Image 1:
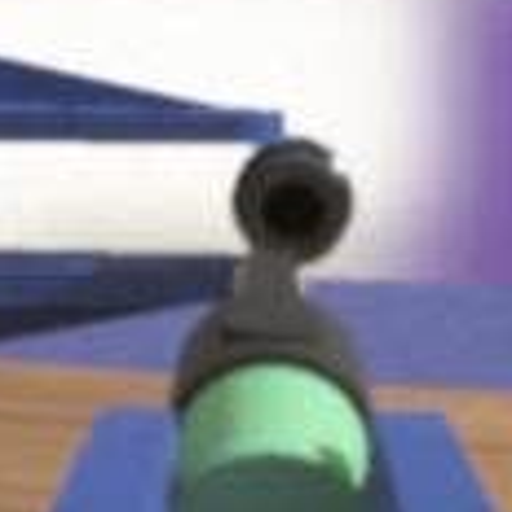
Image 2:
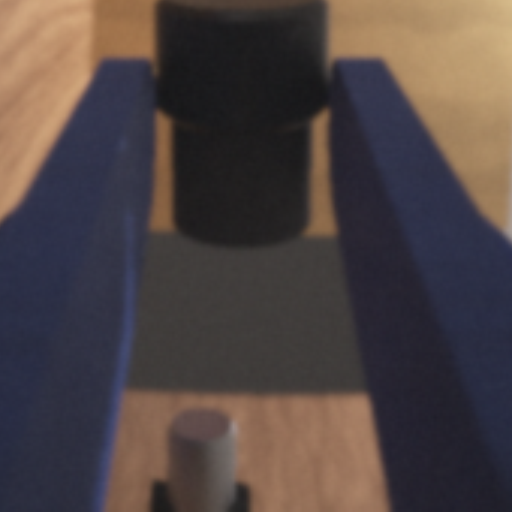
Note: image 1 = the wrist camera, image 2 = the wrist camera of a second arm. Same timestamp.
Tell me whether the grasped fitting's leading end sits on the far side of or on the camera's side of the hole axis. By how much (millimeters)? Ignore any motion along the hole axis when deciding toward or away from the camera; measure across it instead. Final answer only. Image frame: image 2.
Camera's side, 2.5 mm

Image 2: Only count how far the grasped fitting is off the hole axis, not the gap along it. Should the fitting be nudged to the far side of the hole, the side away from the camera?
Yes

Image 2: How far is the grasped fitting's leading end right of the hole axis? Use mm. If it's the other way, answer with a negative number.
-4.2

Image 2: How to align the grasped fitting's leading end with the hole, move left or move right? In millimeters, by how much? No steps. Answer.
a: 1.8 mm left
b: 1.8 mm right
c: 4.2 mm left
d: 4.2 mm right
d

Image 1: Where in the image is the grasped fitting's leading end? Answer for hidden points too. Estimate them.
[268, 281]

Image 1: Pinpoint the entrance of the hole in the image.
[292, 214]

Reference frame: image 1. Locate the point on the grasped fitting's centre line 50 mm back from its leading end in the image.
[269, 419]

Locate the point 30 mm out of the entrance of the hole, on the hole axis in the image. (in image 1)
[292, 254]

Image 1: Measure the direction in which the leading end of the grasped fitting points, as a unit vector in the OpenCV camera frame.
[0.02, -0.02, 1.00]

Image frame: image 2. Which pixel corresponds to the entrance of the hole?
[241, 219]

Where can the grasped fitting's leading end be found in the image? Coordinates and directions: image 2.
[202, 423]

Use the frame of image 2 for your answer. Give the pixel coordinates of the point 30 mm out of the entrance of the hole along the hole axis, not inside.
[241, 449]

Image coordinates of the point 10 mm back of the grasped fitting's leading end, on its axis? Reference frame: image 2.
[200, 489]

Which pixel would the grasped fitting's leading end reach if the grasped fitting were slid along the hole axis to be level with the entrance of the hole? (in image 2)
[199, 229]

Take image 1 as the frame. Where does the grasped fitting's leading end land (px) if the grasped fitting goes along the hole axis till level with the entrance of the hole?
[271, 246]

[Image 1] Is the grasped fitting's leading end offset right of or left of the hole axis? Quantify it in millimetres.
Left, 2.6 mm
